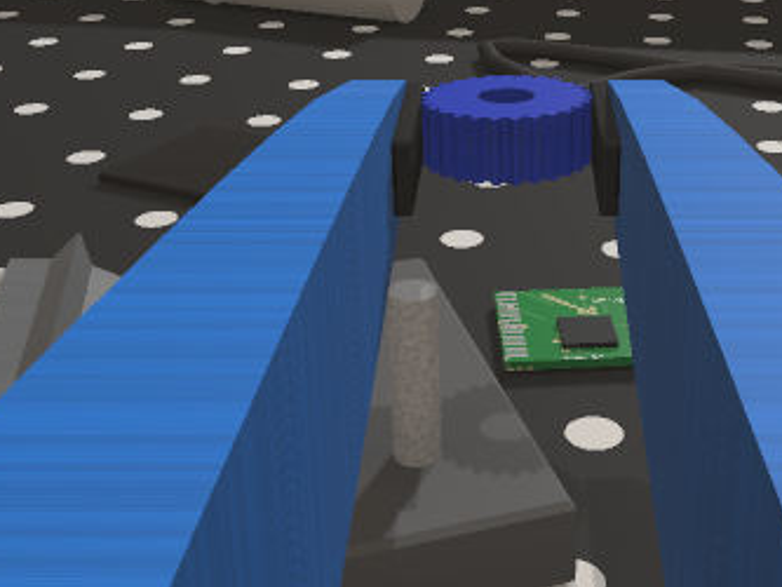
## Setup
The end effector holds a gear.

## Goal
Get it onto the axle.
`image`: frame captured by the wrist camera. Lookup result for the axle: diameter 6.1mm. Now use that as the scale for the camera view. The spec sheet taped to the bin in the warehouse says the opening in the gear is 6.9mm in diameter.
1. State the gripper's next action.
Tilt the gear's rear end 2.4 degrees to the near side, pivoting on its leading end. Shift the gear 11.8 mm left and 3.2 mm to the near side. Then push it straight on.
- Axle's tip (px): (412, 290)
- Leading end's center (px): (507, 157)
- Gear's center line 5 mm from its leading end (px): (506, 117)
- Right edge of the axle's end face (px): (437, 289)
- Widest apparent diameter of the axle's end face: 49 px
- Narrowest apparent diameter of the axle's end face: 22 px
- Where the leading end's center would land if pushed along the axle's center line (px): (507, 276)
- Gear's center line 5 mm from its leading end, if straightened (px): (507, 118)
